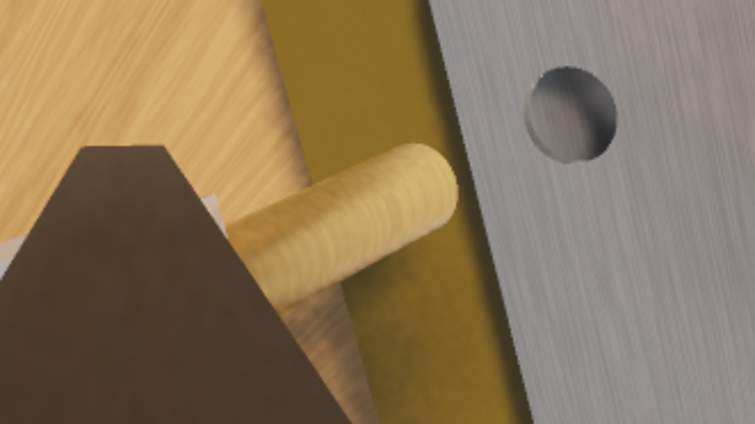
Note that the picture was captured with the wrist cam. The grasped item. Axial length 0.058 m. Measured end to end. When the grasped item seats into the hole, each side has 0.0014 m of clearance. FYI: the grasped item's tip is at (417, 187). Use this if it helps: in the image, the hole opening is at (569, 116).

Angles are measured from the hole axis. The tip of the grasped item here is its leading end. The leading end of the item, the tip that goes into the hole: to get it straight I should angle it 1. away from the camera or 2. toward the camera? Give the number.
2

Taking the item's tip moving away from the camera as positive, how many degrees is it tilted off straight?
2°

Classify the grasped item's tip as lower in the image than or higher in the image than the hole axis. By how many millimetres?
Higher, 1.4 mm

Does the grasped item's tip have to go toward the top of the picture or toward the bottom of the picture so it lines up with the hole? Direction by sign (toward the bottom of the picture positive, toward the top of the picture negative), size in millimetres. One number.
1.4

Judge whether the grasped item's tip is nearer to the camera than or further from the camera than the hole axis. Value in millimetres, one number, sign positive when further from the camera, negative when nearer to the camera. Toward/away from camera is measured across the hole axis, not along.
-1.1
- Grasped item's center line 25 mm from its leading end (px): (280, 255)
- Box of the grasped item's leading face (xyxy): [378, 143, 457, 231]
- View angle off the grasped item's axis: 36°
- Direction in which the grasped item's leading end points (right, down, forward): [0.69, -0.36, 0.63]
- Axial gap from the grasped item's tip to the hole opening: 35.3 mm
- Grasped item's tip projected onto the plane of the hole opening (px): (570, 102)
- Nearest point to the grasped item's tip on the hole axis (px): (416, 202)
